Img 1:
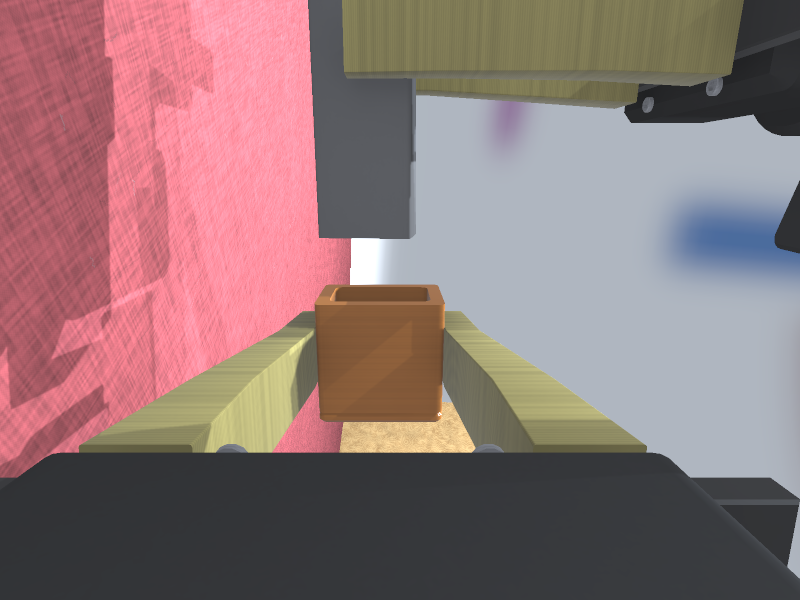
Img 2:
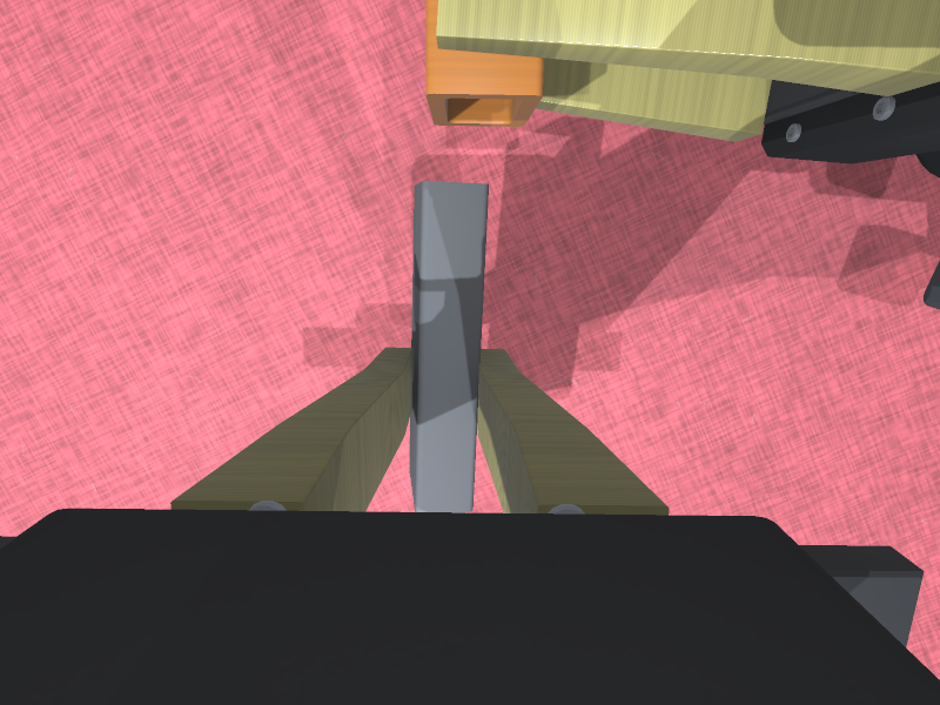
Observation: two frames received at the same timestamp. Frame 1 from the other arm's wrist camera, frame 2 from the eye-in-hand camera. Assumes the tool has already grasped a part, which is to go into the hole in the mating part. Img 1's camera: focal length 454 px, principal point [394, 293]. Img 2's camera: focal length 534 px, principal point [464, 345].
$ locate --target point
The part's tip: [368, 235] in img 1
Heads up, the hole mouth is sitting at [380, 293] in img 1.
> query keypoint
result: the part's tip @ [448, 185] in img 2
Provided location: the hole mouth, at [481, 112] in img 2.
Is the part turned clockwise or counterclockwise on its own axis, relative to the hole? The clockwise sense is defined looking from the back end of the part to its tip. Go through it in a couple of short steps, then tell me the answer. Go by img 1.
Across its tip, its midline runs from [325, 235] to [413, 236]
Matched to the hole, that would run from [323, 236] to [413, 235]
So it's rolled about 9° clockwise
=> clockwise
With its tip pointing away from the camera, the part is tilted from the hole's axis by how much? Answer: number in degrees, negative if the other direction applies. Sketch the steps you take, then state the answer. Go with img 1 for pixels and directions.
If it were straight, the part would be seen about 83° from end-on
It's seen about 84° from end-on
Its back end leans 84 - 83 = 1° away from the camera, so its tip points toward the camera
=> -1
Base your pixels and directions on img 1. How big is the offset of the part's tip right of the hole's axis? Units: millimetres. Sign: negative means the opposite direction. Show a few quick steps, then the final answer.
Tip at [368, 235], hole at [380, 293]
Gap along the axis ≈ 17.9 mm
Pushed straight in, it lands at [369, 287]
Its miss has a component of 11.2 px left
Scale that way ≈ 2.98 px/mm
Offset = 11.2 / 2.98 = 3.8 mm
=> -3.8
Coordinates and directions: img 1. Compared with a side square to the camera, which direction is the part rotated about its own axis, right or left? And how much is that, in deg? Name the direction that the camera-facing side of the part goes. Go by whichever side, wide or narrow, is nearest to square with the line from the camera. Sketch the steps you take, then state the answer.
Across its tip, its midline runs from [325, 235] to [413, 236]
Square to the camera, that would run from [323, 236] to [413, 235]
So it's rolled about 12° left
=> left, 12°
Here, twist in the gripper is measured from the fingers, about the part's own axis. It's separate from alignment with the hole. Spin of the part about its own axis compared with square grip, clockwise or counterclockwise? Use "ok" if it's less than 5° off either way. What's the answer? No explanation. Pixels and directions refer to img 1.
clockwise
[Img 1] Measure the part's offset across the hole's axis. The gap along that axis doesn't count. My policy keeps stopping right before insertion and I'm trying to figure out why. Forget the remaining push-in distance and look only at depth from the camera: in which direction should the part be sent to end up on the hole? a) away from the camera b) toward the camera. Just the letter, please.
b
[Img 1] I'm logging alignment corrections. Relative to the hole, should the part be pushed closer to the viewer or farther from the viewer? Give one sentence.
It should be pushed closer to the viewer.
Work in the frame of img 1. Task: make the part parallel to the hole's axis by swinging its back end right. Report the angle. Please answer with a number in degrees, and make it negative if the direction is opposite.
0
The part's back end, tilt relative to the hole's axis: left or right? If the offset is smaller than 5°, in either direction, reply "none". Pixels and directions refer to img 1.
none
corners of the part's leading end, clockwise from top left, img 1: [317, 238], [332, 232], [416, 233], [410, 239]
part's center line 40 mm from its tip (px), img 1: [366, 108]
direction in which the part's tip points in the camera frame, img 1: [0.01, 0.97, 0.23]
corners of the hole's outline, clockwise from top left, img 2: [444, 98], [523, 99], [511, 124], [447, 123]
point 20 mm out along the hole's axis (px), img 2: [479, 193]
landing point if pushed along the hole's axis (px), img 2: [449, 115]
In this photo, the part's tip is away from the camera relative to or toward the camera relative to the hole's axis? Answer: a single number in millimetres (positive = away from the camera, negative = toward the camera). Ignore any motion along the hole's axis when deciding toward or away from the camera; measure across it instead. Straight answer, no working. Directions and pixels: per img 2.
4.1
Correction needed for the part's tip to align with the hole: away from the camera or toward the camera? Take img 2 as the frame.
toward
